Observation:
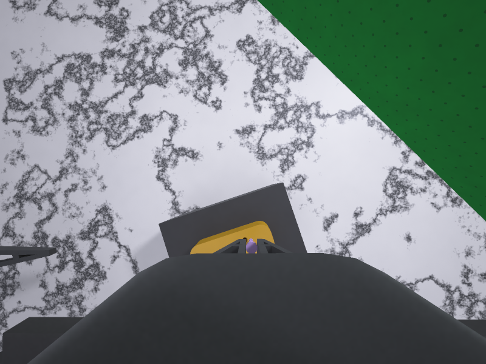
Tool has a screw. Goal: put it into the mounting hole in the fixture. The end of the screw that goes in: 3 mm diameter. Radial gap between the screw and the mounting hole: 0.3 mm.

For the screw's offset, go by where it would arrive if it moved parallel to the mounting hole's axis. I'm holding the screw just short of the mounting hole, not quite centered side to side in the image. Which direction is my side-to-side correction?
Leftward.
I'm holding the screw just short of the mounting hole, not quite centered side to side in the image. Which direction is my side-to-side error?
Rightward.
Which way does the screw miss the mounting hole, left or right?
right
